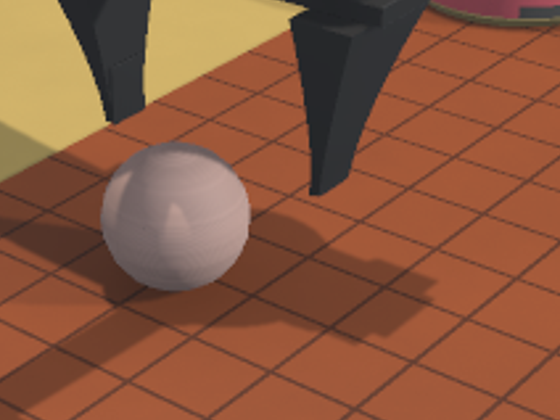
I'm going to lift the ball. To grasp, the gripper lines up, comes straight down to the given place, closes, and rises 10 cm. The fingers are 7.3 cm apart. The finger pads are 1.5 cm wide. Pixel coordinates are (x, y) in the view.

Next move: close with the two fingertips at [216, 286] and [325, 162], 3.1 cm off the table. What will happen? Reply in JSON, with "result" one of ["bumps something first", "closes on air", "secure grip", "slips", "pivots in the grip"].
{"result": "closes on air"}
